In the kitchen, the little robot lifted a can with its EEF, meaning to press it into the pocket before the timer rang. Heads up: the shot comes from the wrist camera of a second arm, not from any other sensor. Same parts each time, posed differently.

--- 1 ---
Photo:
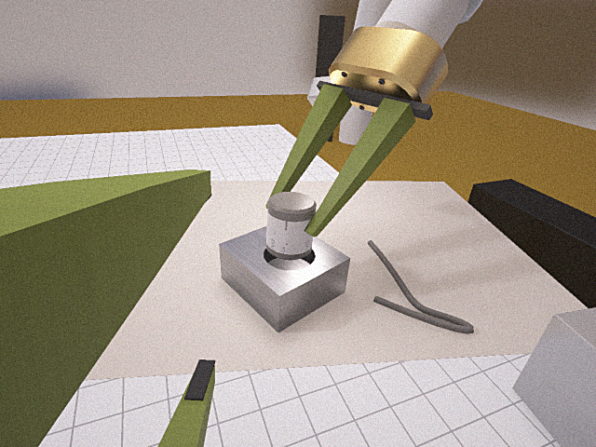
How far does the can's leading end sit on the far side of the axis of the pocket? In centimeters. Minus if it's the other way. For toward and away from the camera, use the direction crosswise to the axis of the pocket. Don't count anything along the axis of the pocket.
0.54
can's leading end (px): [288, 248]
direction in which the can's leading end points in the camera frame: [-0.08, 0.88, 0.47]
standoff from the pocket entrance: 0.18 cm

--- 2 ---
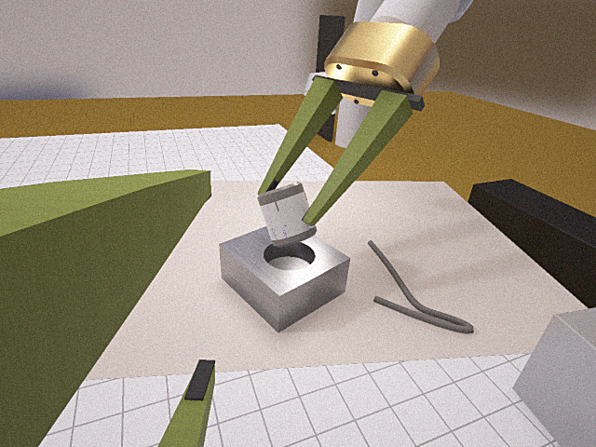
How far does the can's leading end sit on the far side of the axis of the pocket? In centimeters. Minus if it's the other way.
0.41
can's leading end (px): [296, 239]
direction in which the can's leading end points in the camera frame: [0.32, 0.94, 0.12]
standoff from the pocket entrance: 1.12 cm

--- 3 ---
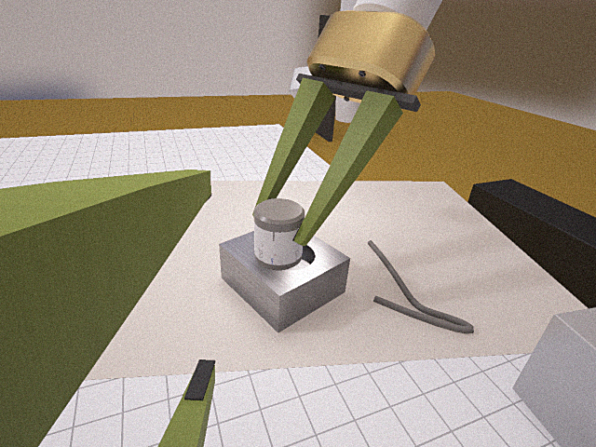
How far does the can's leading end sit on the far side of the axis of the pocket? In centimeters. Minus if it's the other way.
-0.65
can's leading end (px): [278, 257]
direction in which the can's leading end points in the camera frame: [-0.05, 0.86, 0.51]
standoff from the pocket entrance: 0.16 cm

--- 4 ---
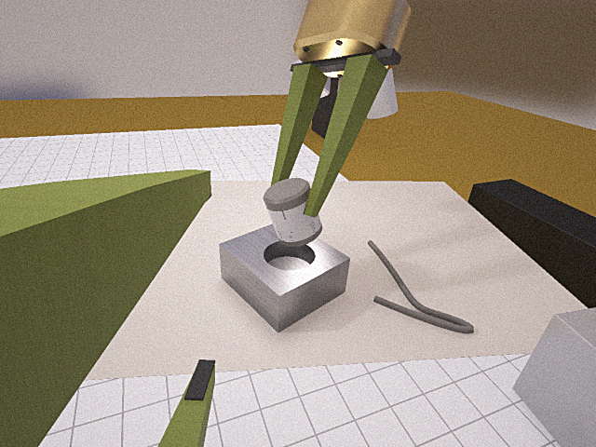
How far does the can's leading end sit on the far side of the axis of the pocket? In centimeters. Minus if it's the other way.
1.16
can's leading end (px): [301, 234]
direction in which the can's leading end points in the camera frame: [0.29, 0.82, 0.50]
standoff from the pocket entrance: 1.18 cm

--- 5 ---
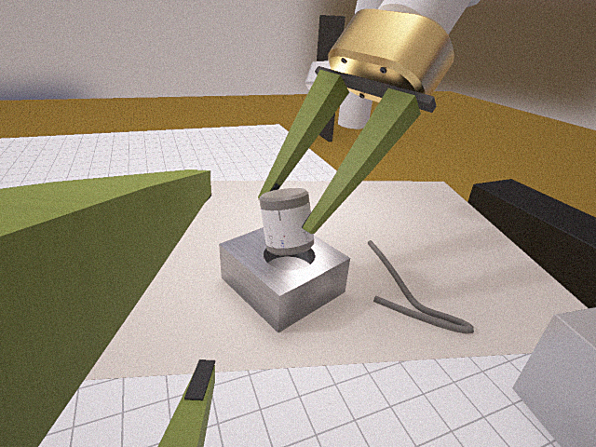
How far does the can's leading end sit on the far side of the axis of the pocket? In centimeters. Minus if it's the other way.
-0.61
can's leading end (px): [290, 247]
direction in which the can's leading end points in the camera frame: [0.12, 0.95, 0.27]
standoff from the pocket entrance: 1.07 cm

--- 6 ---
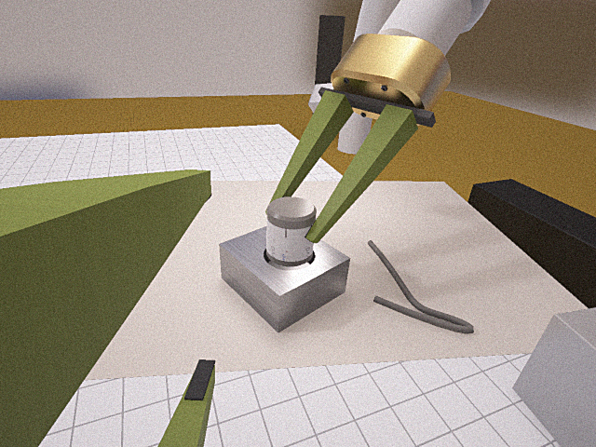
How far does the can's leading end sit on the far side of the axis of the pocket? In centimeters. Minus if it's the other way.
0.00
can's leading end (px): [289, 254]
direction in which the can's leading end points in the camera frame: [-0.05, 0.86, 0.50]
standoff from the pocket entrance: 0.01 cm

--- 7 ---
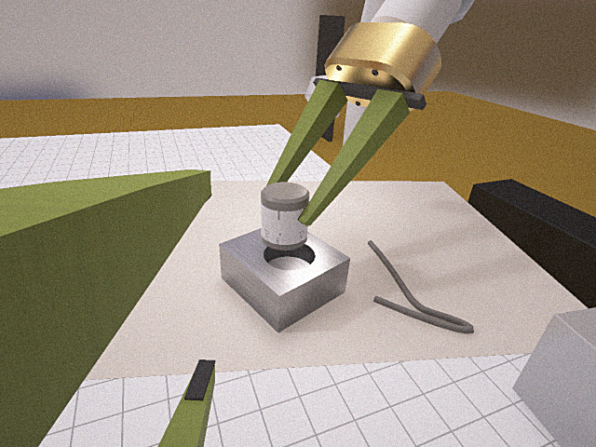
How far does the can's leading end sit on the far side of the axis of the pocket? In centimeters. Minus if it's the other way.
0.79
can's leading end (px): [284, 239]
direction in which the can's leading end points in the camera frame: [-0.03, 0.88, 0.48]
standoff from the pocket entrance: 0.84 cm

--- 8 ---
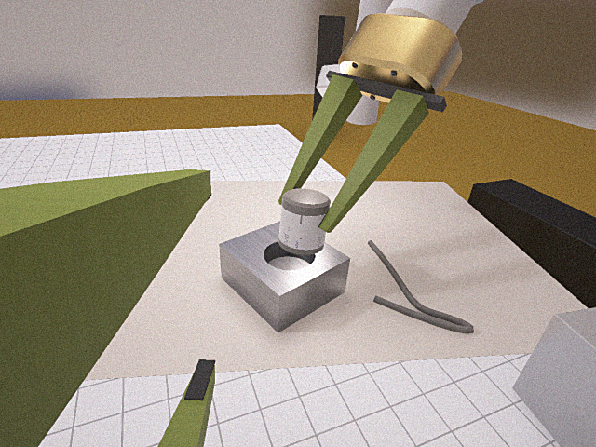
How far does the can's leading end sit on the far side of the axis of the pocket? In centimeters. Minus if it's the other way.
0.76
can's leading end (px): [300, 245]
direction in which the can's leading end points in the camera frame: [-0.10, 0.90, 0.42]
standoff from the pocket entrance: 0.39 cm
